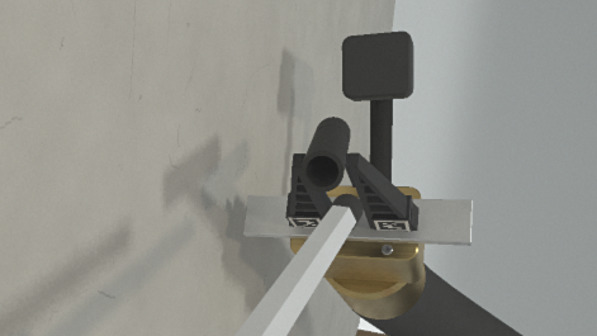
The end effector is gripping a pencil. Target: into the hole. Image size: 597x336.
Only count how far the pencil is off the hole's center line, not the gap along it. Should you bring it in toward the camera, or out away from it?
In toward the camera
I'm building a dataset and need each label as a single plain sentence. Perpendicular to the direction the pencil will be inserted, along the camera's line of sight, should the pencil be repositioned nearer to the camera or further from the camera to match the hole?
It should be repositioned nearer to the camera.
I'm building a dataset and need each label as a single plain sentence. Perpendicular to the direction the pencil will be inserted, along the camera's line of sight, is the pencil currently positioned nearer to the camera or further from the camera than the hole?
It is positioned further from the camera.
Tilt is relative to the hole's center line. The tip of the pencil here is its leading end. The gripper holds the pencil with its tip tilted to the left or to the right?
The tip is tilted to the right.
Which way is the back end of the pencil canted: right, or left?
It's canted left.
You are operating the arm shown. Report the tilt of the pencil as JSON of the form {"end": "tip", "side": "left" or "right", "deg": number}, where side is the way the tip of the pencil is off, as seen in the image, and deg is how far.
{"end": "tip", "side": "right", "deg": 10}
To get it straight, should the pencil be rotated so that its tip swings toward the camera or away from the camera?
Away from the camera
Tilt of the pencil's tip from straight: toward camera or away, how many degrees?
Toward, 2°
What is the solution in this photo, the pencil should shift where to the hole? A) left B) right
A
